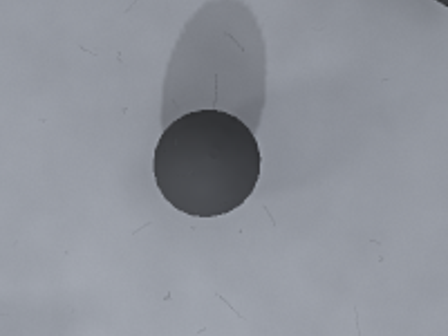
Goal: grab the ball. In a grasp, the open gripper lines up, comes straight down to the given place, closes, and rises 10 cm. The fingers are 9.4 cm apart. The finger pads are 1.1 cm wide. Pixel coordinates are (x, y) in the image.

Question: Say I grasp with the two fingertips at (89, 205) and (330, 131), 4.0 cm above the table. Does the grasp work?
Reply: No.
